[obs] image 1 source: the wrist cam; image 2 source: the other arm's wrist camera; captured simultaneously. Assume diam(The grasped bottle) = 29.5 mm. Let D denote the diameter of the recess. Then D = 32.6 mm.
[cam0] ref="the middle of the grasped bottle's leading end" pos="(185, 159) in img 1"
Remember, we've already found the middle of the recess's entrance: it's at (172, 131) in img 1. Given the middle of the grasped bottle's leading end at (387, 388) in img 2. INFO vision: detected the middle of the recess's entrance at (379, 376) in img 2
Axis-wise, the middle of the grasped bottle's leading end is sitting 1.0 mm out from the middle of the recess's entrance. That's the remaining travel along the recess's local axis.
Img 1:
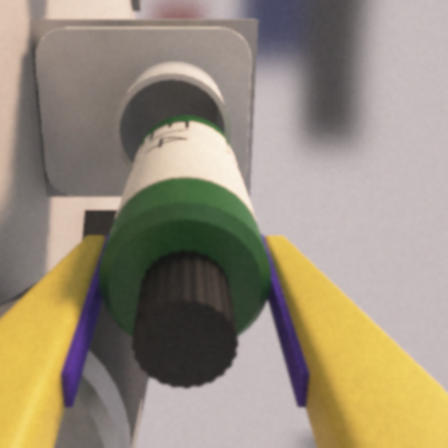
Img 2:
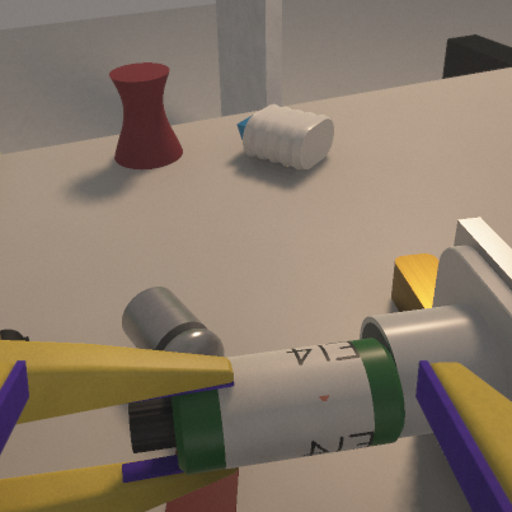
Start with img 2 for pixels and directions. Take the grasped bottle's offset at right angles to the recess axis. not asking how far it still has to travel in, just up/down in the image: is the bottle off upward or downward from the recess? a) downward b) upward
a

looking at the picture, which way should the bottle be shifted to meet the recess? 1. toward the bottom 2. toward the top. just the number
2

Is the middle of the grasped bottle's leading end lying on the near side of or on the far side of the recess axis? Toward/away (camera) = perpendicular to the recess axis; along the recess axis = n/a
near side

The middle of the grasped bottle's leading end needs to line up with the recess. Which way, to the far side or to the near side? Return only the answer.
far side
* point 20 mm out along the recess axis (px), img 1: (169, 153)
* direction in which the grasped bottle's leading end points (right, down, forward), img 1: [0.00, -0.26, 0.97]
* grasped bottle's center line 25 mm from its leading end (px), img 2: (303, 400)
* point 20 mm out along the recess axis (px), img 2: (315, 385)
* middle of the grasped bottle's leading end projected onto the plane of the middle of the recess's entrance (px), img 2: (390, 387)
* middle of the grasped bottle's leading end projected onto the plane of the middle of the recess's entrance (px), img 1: (185, 158)
